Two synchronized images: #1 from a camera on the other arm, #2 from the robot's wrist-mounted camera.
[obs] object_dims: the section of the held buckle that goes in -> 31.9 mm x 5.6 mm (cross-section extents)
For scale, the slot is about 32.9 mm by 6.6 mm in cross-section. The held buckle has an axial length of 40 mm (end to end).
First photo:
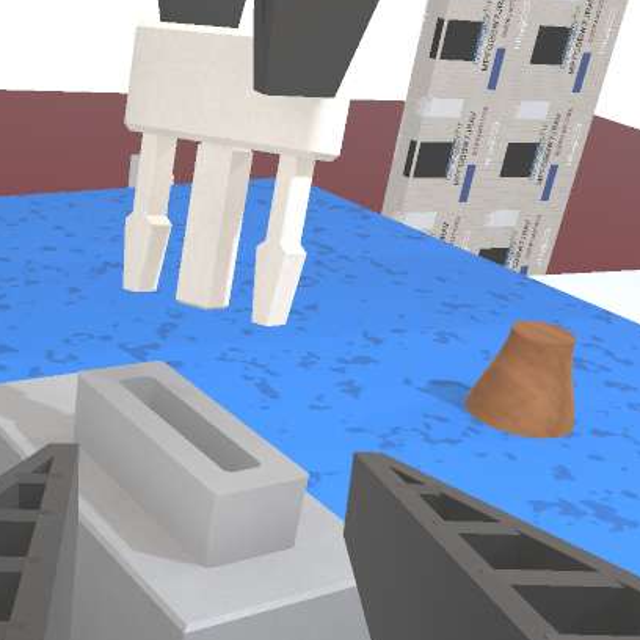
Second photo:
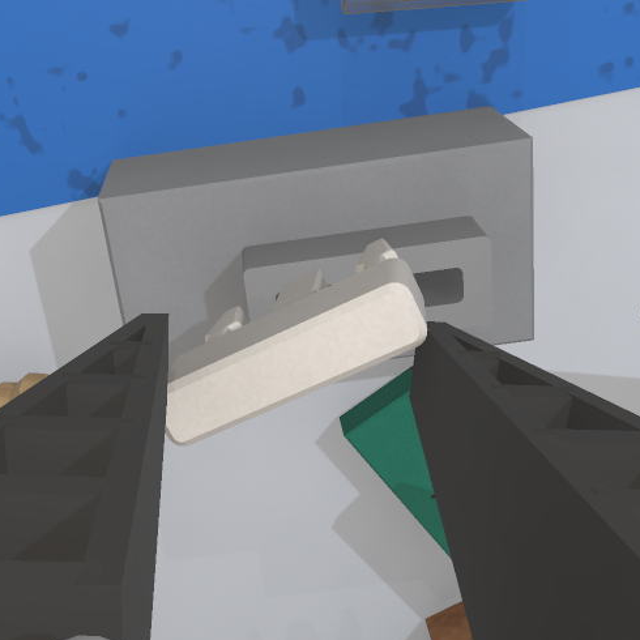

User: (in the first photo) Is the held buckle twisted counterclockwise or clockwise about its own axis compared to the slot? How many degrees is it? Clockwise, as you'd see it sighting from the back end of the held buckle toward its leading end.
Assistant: Counterclockwise, 20°

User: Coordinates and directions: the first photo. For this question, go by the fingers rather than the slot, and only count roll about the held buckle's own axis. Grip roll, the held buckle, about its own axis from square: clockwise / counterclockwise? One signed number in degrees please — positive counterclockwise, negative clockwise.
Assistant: 30

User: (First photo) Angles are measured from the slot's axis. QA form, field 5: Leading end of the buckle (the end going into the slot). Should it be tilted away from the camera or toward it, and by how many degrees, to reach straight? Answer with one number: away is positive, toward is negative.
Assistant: 11°

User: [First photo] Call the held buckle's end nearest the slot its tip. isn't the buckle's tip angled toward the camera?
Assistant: yes

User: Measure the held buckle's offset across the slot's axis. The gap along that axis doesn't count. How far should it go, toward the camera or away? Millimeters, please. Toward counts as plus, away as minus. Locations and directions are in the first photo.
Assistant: +13.7 mm

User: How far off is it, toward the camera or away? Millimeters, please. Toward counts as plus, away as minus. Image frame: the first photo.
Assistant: -13.7 mm
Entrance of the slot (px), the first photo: [186, 420]
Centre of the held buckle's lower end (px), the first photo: [201, 305]
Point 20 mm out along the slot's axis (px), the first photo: [202, 296]
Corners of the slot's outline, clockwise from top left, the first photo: [116, 380], [150, 375], [264, 465], [227, 473]
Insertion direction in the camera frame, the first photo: [-0.11, 0.85, 0.52]
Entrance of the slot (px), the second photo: [369, 297]
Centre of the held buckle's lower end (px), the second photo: [308, 291]
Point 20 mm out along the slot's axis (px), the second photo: [387, 342]
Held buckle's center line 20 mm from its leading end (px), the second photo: [297, 325]
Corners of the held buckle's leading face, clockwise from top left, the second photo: [222, 313], [383, 237], [398, 269], [238, 342]
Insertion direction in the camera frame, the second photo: [-0.02, -0.44, 0.90]
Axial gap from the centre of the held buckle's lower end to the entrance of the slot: 13.7 mm
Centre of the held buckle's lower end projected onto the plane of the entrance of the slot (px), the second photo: [301, 263]
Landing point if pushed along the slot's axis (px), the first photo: [190, 384]

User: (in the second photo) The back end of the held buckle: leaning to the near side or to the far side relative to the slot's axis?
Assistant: Near side

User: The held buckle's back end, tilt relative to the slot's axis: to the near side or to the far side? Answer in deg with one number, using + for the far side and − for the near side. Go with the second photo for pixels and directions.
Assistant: -9

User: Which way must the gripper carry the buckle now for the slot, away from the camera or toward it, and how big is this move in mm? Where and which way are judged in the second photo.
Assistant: Away from the camera, 10.0 mm.

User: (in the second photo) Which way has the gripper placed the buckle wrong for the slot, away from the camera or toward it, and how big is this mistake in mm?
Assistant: Toward the camera, 10.0 mm.

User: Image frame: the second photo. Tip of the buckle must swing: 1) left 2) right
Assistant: 1

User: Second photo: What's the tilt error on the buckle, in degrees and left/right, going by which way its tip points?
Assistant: 7° right
